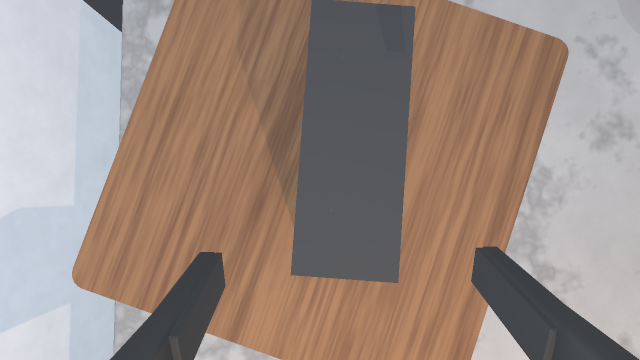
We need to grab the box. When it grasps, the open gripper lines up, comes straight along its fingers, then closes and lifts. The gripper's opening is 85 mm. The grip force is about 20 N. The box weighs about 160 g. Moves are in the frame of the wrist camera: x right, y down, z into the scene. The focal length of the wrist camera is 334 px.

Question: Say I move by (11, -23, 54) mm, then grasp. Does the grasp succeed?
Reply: Yes

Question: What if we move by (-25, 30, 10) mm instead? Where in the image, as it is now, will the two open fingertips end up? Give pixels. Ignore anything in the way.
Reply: (162, 341) and (392, 337)

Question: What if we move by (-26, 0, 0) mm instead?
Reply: (147, 269) and (396, 264)

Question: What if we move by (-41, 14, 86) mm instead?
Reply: (196, 254) and (338, 252)
